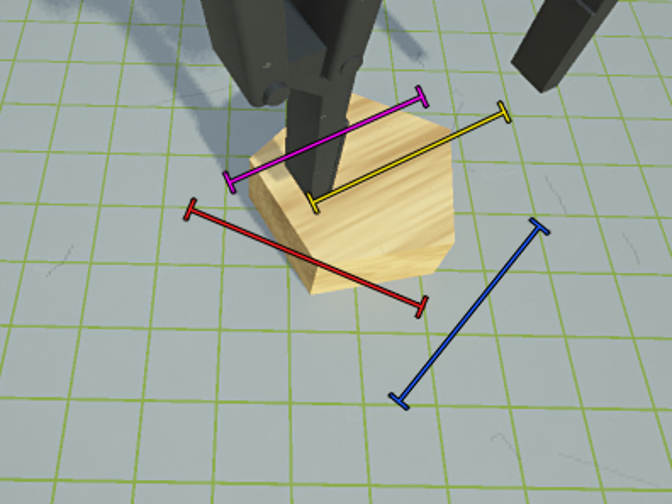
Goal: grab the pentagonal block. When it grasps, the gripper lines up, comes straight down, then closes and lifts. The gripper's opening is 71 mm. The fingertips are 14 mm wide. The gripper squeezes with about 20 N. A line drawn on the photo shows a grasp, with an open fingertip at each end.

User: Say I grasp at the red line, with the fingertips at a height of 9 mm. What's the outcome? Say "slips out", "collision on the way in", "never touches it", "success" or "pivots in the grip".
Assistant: slips out
